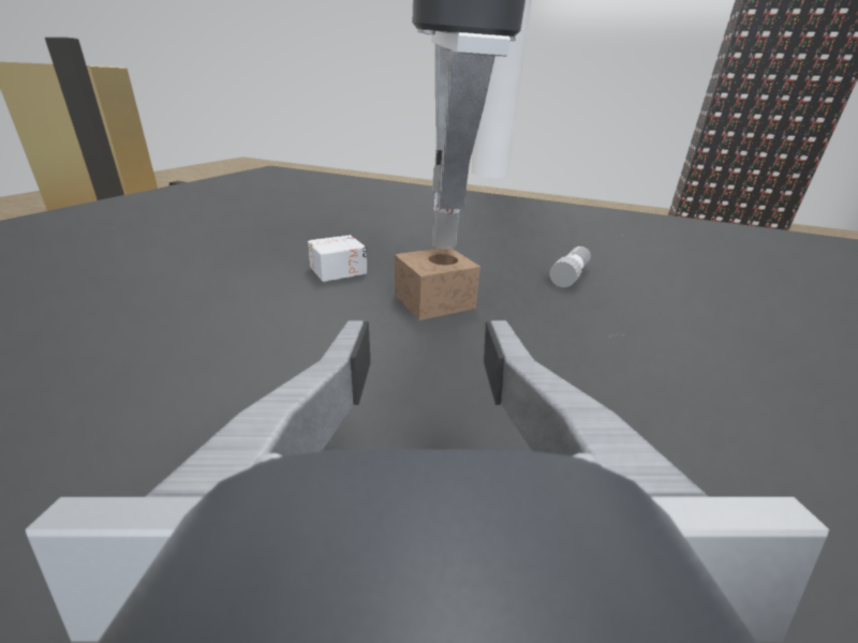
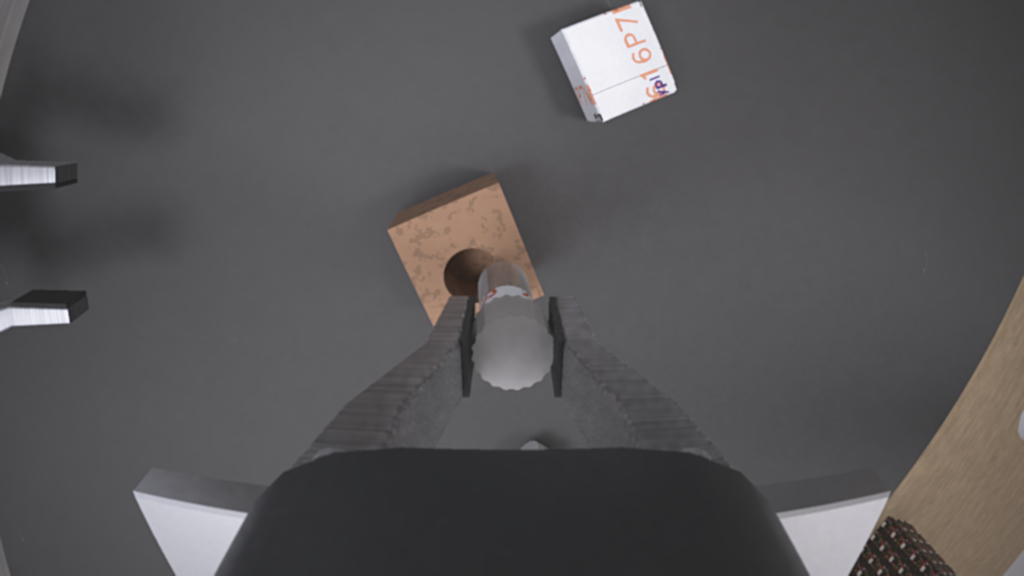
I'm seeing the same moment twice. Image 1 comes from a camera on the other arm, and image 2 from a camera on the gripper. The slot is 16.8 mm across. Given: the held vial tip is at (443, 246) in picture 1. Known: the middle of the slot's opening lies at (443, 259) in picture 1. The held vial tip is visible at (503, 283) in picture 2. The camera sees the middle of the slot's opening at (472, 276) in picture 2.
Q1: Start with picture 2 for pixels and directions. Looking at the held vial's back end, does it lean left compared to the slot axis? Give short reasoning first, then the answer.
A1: Tip at (503, 283)
30 mm back along its center line: (509, 327)
If it were straight, that would be at (514, 325)
The difference has a component of 5.0 px left
At about 4.37 px/mm, that's 5.0 / 4.37 = 1.1 mm
Its back end leans asin(1.1 / 30) = 2° that way, so its tip points right
Final answer: yes
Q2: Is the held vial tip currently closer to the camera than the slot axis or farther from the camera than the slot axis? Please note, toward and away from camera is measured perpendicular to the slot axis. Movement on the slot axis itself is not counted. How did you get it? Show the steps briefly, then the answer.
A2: Picture 2: tip at (503, 283), slot at (472, 276)
Picture 1: tip at (443, 246), slot at (443, 259)
Let g be the gap along the axis, d the offset away from picture 2's camera, and s the offset to the right in picture 2
s ≈ 8.2 mm
In picture 2 it looks 3.0 mm out along the axis: 0.3 g + 0.95 d - 0.09 s = 3.0
In picture 1 it looks 7.4 mm out along the axis: 0.93 g + 0.11 d + 0.34 s = 7.4
Solving: g = 4.7 mm, d = 2.5 mm
Final answer: farther
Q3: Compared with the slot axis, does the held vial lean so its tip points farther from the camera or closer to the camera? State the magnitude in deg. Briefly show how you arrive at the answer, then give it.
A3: Tip at (503, 283)
30 mm back along its center line: (509, 327)
If it were straight, that would be at (514, 325)
The difference has a component of 1.2 px farther from the camera
At about 4.0 px/mm, that's 1.2 / 4.0 = 0.3 mm
Its back end leans asin(0.3 / 30) = 1° that way, so its tip points closer to the camera
Final answer: closer, 1°
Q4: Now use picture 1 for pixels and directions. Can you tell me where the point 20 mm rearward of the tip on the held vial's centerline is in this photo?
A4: (446, 212)
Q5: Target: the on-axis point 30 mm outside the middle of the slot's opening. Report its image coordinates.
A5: (446, 206)
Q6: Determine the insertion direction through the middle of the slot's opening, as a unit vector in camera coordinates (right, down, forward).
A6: [-0.04, 0.88, 0.47]
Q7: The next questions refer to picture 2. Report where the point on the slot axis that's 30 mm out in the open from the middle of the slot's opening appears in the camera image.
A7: (476, 314)
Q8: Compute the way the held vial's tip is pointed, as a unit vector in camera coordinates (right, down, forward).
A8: [-0.07, -0.34, 0.94]
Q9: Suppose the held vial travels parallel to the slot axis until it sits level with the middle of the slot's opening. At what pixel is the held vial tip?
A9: (501, 278)
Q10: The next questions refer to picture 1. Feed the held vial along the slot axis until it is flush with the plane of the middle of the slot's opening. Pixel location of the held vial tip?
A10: (443, 254)
